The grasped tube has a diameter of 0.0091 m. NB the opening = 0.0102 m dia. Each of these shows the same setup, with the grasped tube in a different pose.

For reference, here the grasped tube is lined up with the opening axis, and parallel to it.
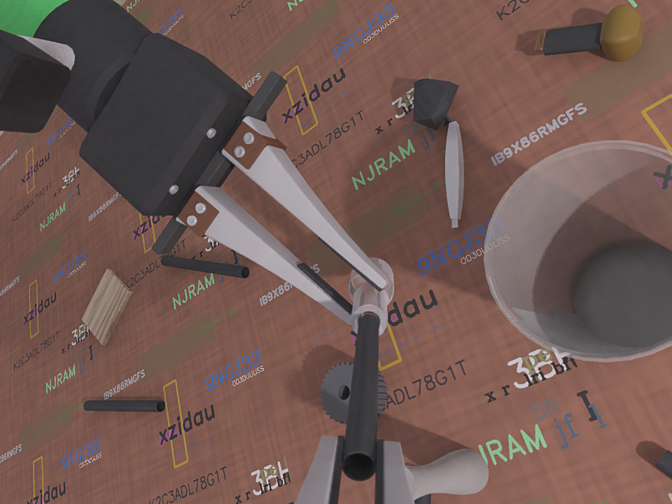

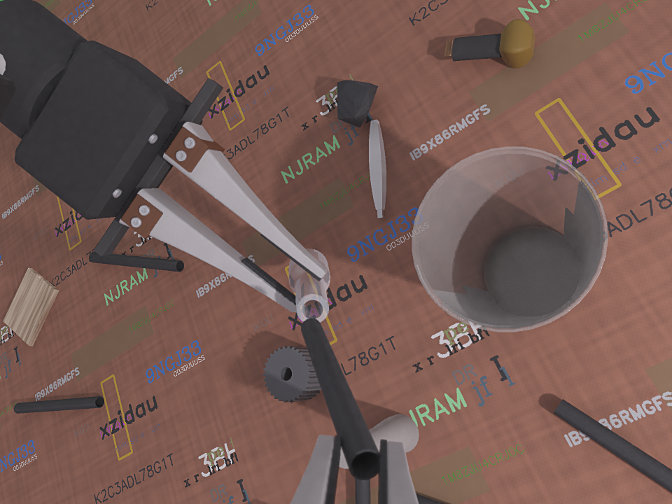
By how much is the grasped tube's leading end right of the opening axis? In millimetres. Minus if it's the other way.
-1.4
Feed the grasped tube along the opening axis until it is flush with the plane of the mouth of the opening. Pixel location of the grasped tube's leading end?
[309, 302]
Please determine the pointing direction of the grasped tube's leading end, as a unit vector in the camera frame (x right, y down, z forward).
[-0.19, -0.23, 0.95]

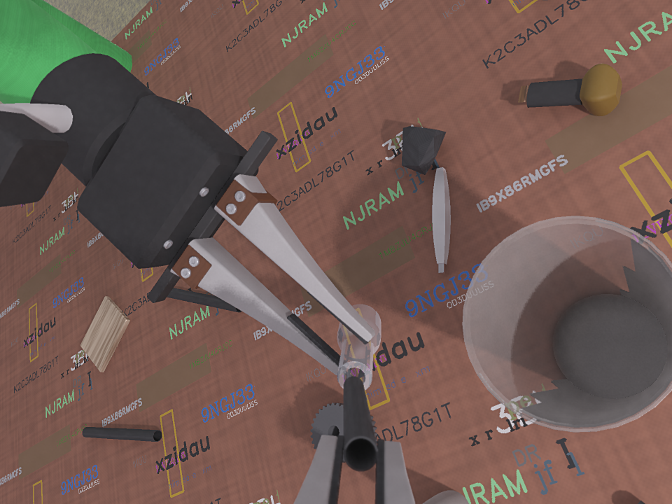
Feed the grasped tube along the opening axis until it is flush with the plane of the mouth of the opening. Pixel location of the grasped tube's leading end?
[354, 376]
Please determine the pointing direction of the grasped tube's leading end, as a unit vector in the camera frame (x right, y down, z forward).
[0.01, 0.07, 1.00]

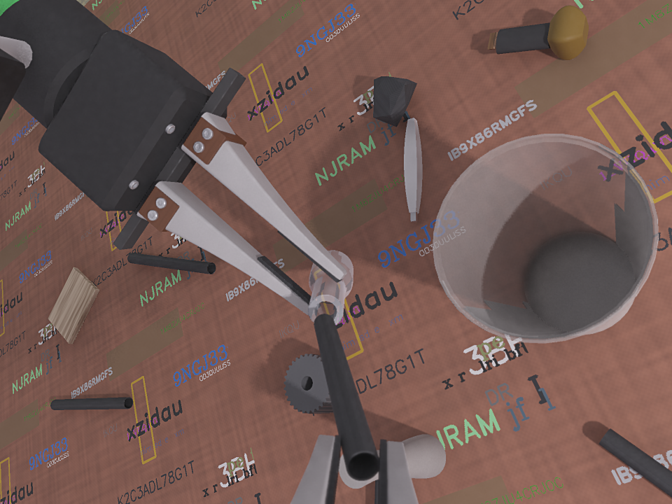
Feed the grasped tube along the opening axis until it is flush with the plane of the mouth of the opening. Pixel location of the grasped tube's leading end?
[325, 314]
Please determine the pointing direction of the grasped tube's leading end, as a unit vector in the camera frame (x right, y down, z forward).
[-0.12, -0.25, 0.96]

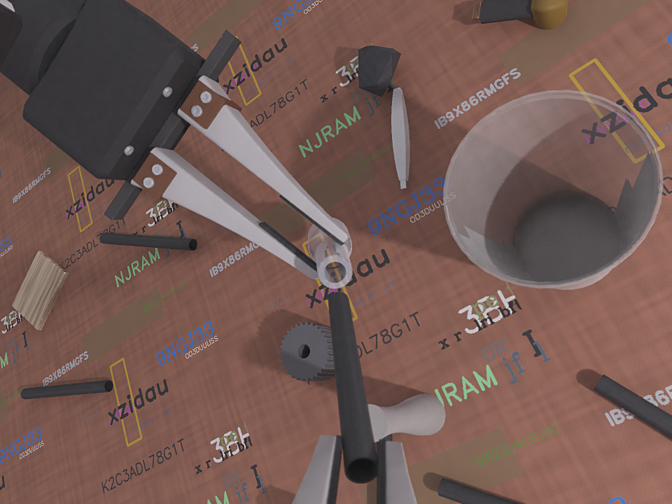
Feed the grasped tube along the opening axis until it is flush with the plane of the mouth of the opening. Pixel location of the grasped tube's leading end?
[336, 287]
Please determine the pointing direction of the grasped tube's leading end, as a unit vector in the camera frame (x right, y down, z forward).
[-0.06, -0.37, 0.93]

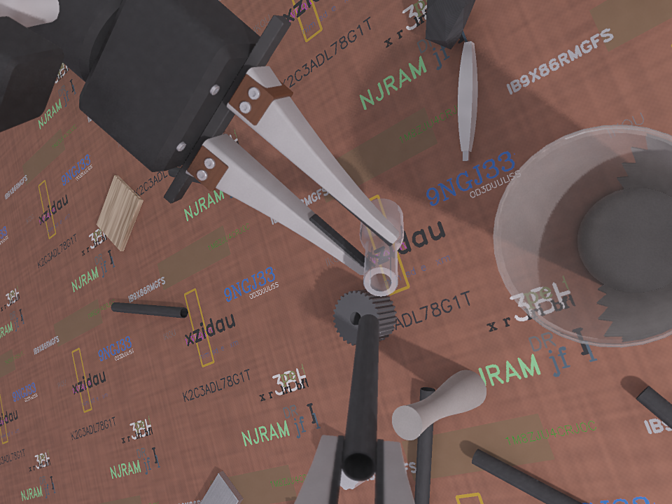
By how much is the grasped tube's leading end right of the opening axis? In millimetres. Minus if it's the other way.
-4.5
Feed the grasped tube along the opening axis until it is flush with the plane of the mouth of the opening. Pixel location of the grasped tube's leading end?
[370, 294]
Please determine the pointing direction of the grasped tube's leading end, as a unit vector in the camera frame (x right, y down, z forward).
[0.08, -0.25, 0.96]

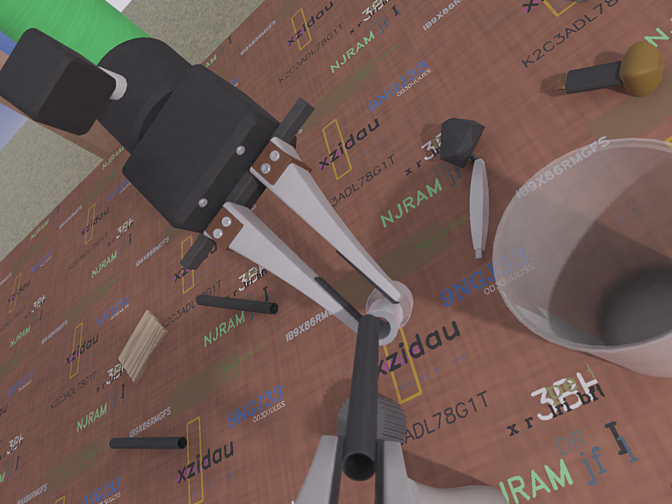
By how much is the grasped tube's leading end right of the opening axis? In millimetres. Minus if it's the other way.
-4.4
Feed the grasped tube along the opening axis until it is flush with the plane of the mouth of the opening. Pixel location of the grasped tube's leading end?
[369, 323]
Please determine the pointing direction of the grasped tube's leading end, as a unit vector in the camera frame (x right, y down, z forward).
[0.08, -0.25, 0.96]
